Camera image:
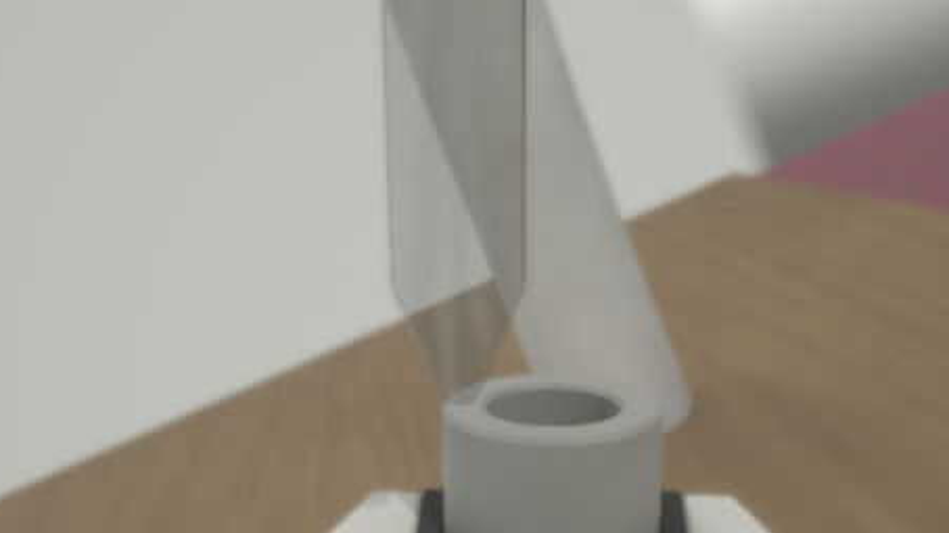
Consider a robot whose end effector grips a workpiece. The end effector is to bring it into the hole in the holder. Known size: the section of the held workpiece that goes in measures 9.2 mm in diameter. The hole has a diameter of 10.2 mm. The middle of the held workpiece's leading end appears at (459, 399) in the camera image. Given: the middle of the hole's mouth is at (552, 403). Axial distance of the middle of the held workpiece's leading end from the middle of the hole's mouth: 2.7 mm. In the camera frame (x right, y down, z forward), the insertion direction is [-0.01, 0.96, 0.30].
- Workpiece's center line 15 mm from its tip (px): (456, 186)
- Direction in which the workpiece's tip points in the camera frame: [-0.01, 0.94, 0.34]
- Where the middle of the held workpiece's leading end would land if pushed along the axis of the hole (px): (460, 435)
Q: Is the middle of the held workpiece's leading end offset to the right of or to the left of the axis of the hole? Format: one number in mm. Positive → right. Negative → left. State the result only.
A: -6.8
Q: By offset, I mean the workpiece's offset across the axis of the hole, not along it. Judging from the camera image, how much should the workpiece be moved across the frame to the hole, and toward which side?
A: 6.8 mm toward the right
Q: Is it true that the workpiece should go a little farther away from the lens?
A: Yes
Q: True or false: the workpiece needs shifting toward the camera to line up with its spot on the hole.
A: False
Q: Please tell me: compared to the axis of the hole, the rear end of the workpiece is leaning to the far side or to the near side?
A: Near side
